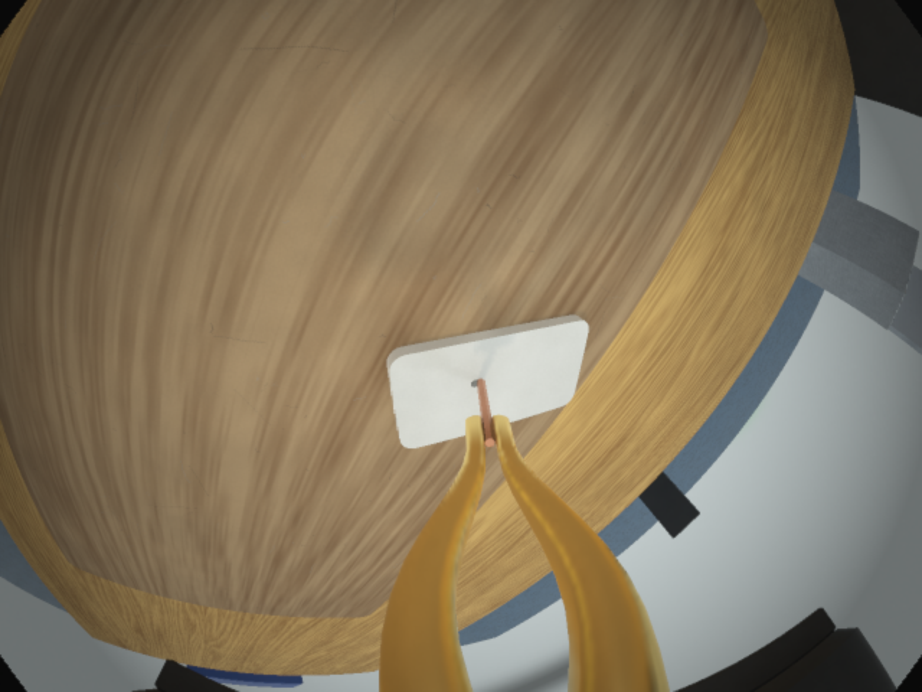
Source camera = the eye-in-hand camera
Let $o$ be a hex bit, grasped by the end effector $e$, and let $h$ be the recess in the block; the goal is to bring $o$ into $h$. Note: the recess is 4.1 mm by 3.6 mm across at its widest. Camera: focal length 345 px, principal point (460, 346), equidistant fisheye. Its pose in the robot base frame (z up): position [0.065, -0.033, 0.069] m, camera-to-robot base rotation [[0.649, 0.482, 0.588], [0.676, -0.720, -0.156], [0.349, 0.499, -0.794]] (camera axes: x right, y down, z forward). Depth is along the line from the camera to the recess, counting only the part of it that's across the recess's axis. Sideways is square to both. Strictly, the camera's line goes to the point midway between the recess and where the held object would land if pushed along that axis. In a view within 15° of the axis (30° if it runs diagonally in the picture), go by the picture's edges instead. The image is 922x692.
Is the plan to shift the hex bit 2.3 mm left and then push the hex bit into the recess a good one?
Not yet. Swing the hex bit's back end 10° right and 22° away from the camera, pivoting on its tip. Roll it 18° counterclockwise, as seen from its back end. Then make that move, and slide it straight in.

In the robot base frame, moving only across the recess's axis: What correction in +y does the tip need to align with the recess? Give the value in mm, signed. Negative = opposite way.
-2.3

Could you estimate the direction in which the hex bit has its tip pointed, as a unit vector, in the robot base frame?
[0.41, 0.07, -0.91]

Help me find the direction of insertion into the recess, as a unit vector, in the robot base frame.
[0.00, 0.00, -1.00]

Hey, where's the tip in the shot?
(480, 381)

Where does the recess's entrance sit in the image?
(475, 383)

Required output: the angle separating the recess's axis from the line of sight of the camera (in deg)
44°

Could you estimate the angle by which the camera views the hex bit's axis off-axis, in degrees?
24°

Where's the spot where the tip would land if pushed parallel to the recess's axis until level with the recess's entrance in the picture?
(479, 379)
